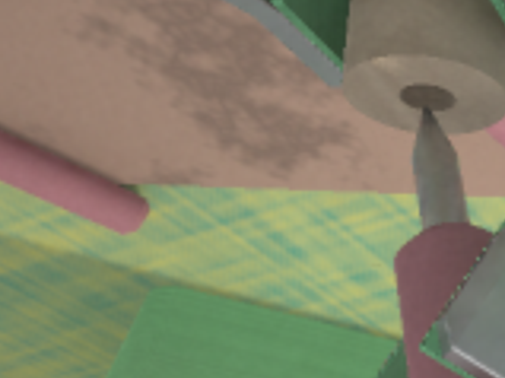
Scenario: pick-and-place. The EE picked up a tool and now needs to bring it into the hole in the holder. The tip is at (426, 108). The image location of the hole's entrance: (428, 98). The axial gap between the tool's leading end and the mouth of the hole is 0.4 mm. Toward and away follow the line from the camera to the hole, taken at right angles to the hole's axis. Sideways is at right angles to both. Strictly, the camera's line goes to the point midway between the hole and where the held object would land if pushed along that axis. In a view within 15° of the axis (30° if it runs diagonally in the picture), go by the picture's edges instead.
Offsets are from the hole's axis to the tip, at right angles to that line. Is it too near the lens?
No
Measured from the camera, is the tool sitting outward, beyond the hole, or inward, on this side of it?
Outward
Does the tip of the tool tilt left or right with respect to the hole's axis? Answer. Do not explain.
Left
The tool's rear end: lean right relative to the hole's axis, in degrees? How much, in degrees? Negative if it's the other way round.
10
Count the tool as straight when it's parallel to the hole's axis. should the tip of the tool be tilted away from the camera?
no
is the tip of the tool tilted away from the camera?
yes
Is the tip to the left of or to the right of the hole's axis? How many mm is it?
Left, 0.2 mm
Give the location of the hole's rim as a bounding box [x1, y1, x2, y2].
[399, 84, 456, 111]
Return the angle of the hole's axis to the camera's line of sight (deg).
61°
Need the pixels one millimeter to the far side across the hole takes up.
4.4
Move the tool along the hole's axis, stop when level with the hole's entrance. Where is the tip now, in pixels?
(426, 104)
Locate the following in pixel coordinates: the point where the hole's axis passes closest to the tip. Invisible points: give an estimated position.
(428, 101)
